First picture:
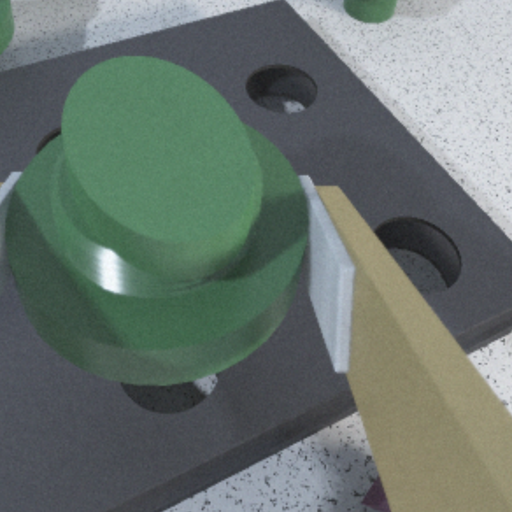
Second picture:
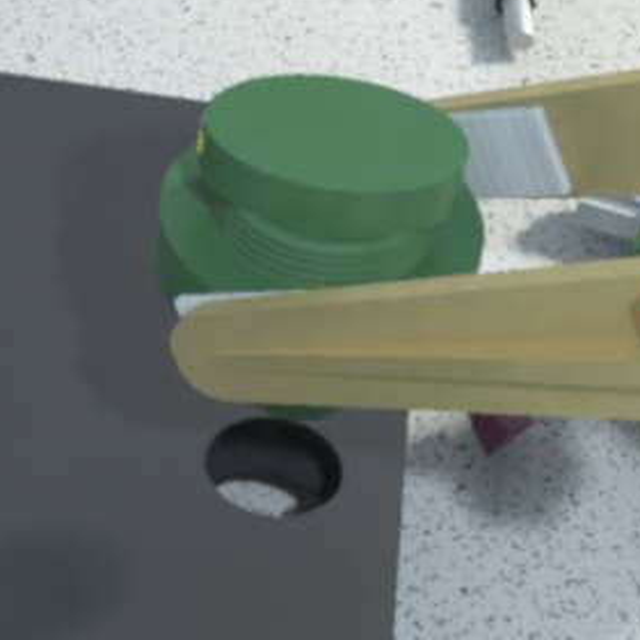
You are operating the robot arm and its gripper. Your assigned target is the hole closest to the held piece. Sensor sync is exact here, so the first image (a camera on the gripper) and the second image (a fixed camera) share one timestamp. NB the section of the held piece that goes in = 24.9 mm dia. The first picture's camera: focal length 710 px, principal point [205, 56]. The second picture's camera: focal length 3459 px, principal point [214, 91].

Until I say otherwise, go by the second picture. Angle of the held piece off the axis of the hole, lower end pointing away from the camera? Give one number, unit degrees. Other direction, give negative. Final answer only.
+1

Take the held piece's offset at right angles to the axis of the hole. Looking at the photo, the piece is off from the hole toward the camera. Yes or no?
Yes

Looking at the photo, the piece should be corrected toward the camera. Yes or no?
No

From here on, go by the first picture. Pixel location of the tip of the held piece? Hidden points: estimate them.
[162, 313]

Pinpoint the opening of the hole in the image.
[168, 360]

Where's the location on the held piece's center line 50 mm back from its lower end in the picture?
[156, 168]

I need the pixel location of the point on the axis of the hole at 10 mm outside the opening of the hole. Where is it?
[168, 340]

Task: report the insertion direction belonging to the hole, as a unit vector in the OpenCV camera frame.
[-0.03, 0.77, 0.64]

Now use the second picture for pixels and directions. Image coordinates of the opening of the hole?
[273, 465]

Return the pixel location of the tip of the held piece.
[296, 375]

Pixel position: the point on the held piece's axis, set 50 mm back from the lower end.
[330, 168]

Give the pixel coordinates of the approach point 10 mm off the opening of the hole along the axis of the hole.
[280, 427]

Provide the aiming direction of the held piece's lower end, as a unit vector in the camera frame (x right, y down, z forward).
[-0.10, 0.77, 0.62]

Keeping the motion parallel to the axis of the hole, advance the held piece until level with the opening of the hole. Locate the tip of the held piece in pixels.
[279, 474]

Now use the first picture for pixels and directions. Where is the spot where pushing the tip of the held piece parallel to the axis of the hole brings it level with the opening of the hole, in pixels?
[163, 368]
